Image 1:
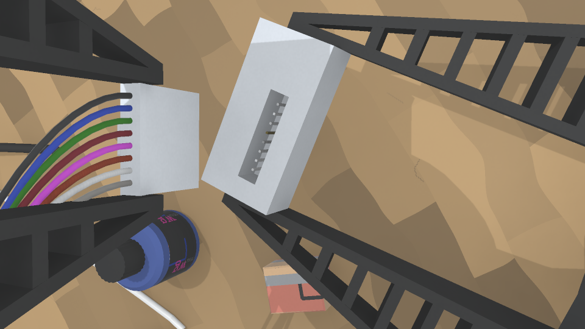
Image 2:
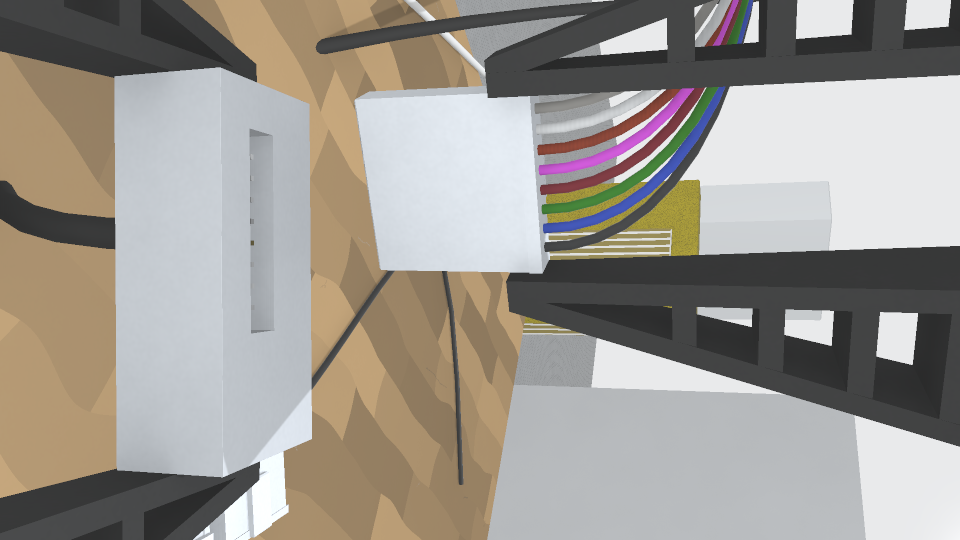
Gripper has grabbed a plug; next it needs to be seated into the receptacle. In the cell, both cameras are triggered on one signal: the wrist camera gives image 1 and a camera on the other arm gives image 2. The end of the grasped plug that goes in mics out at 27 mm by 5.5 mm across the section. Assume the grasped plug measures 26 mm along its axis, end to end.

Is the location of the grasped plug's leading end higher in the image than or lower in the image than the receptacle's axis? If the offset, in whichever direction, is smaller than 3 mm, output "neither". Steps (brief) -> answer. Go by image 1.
Leading end at (191, 140), receptacle at (262, 137)
Gap along the axis ≈ 9.9 mm
Pushed straight in, it lands at (210, 140)
Its miss has a component of 2.7 px down in the image
Scale that way ≈ 3.34 px/mm
Offset = 2.7 / 3.34 = 0.8 mm
=> neither

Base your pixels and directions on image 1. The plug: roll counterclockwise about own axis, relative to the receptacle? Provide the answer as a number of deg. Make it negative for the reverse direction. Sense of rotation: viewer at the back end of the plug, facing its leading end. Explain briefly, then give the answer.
Across its leading end, its midline runs from (191, 187) to (191, 93)
Matched to the receptacle, that would run from (175, 182) to (207, 97)
So it's rolled about 23° counterclockwise
=> 23

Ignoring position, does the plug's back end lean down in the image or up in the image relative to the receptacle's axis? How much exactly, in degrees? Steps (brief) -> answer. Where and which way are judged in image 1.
Leading end at (191, 140)
20 mm back along its center line: (146, 139)
If it were straight, that would be at (145, 141)
The difference has a component of 1.4 px up in the image
At about 3.96 px/mm, that's 1.4 / 3.96 = 0.4 mm
Its back end leans asin(0.4 / 20) = 1° that way, so its leading end points down in the image
=> up, 1 degree

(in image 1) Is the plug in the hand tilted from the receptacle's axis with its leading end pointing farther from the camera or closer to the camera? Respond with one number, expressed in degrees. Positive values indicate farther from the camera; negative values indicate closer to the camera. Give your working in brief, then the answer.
Leading end at (191, 140)
20 mm back along its center line: (146, 139)
If it were straight, that would be at (145, 141)
The difference has a component of 1.1 px closer to the camera
At about 3.17 px/mm, that's 1.1 / 3.17 = 0.3 mm
Its back end leans asin(0.3 / 20) = 1° that way, so its leading end points farther from the camera
=> 1

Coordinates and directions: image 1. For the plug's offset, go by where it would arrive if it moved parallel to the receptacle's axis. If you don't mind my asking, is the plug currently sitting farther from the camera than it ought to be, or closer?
farther

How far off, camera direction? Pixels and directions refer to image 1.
18.0 mm too far from the camera.
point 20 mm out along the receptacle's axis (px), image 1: (227, 137)
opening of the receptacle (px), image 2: (262, 231)
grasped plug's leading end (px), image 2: (373, 182)
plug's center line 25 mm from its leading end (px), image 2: (532, 180)
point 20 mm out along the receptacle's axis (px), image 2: (397, 228)
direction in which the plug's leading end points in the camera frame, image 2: [-0.96, -0.01, 0.28]
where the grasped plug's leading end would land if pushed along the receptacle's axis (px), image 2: (314, 185)
